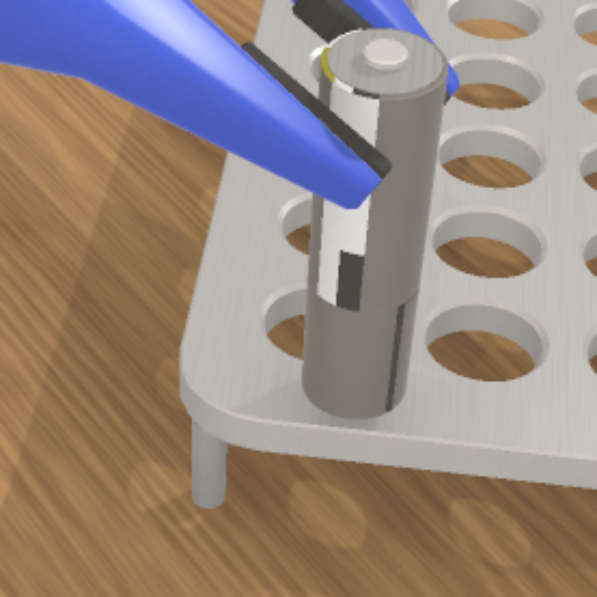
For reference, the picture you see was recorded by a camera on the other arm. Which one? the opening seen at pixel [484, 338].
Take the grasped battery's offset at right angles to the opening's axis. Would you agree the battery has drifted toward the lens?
Yes
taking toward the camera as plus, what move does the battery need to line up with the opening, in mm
-16.8 mm
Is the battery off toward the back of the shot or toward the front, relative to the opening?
Toward the front
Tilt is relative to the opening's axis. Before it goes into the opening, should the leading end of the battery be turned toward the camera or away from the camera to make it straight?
toward
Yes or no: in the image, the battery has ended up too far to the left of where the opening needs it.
Yes
